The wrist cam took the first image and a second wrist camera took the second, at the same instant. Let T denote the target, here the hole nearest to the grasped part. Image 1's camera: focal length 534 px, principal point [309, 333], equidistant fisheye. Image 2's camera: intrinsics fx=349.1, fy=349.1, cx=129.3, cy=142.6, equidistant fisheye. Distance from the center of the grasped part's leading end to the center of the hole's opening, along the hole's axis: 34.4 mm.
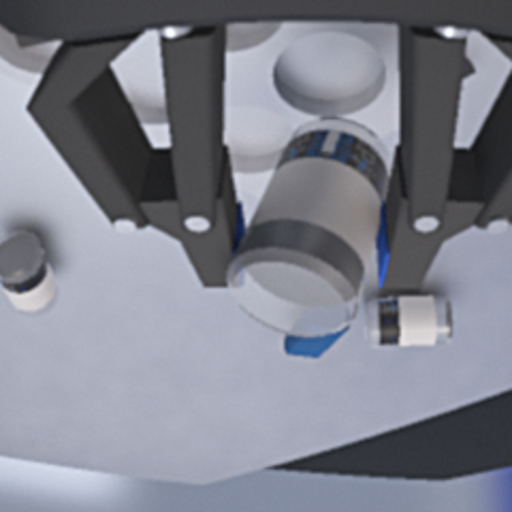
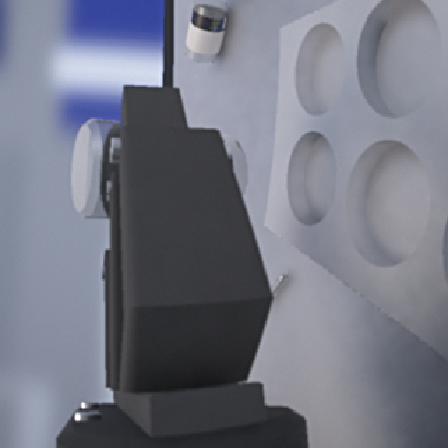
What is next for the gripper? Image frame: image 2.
Swing the grasped part's back end 17 degrees away from the viewer, pivoting on its leading end. Then slide it straight in.
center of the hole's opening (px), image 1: [329, 77]
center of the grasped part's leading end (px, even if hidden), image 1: [340, 157]
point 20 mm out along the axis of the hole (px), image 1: [331, 120]
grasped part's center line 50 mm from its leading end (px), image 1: [290, 296]
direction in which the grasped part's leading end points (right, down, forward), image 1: [0.25, -0.81, 0.53]
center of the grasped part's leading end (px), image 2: [224, 176]
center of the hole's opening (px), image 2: [309, 178]
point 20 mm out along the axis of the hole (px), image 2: [263, 176]
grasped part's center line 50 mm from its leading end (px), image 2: [85, 168]
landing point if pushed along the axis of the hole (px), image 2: [306, 179]
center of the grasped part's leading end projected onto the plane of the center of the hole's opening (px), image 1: [336, 79]
